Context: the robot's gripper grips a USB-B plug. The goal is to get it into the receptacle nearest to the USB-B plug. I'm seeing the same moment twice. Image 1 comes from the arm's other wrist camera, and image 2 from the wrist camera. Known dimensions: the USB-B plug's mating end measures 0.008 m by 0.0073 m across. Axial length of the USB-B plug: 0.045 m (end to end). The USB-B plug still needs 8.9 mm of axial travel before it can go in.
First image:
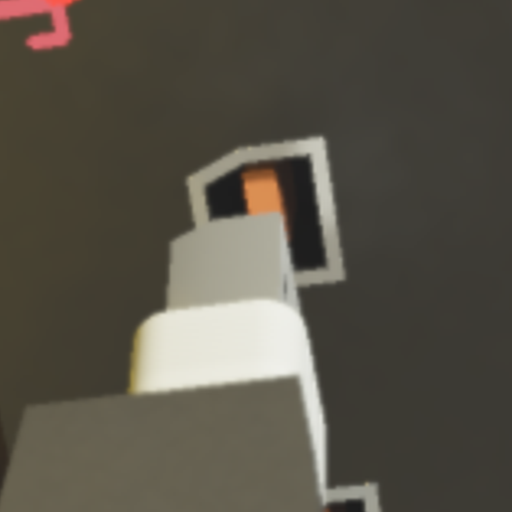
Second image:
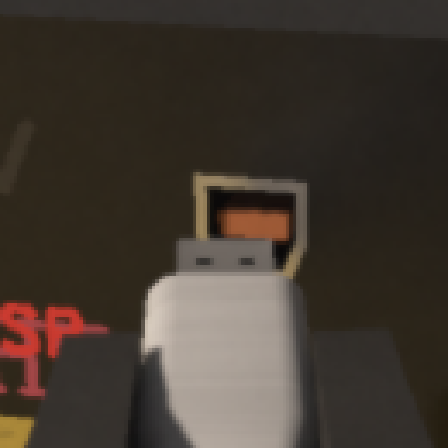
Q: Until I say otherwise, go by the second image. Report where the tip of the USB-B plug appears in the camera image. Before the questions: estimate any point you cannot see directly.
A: (225, 278)
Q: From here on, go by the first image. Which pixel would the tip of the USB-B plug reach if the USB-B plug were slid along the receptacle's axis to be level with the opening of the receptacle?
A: (245, 221)
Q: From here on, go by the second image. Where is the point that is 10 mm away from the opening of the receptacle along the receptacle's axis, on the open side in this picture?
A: (221, 268)
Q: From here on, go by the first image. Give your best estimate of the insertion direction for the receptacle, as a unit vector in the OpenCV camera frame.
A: [0.10, -0.43, 0.90]
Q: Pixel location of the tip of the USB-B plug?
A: (235, 266)
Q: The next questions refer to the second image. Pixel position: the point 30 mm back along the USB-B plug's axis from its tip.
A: (227, 425)
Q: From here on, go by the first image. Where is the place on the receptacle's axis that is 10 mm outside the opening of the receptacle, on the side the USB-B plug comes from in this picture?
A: (253, 269)
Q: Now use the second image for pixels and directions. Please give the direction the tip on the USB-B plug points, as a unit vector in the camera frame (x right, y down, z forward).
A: [0.00, -0.37, 0.93]
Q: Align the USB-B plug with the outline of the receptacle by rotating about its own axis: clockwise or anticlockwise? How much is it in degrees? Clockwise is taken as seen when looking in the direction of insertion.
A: Anticlockwise, 0.2°
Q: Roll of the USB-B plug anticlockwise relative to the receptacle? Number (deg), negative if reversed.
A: -0.2
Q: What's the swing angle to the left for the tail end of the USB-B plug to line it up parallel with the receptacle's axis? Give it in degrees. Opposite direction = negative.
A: 15.8
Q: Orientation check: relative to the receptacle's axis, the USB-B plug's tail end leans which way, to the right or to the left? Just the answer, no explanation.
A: Right
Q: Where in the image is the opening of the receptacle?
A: (251, 229)
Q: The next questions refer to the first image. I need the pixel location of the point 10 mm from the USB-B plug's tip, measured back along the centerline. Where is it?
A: (231, 361)
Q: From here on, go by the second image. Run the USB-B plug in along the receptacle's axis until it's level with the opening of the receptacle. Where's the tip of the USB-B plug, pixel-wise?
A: (251, 243)
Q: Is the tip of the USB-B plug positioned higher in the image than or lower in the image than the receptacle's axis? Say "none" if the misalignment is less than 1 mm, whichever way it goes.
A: Lower
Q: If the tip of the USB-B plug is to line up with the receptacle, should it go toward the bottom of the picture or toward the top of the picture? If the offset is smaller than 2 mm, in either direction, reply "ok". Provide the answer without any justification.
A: ok
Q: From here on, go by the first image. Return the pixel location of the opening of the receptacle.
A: (264, 218)
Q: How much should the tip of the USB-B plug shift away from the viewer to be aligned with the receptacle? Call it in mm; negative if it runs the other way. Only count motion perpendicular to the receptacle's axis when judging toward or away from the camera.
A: -0.5
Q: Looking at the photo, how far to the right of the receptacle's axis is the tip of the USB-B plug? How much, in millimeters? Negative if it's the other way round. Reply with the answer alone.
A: -1.2
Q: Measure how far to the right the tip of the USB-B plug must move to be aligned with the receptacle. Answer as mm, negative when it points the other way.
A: 1.2
